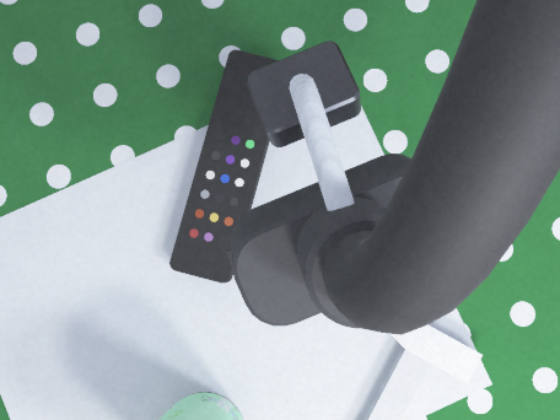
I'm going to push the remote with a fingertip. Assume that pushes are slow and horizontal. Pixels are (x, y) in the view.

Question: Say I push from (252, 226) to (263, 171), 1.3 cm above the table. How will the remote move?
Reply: It slides along with almost no turn.
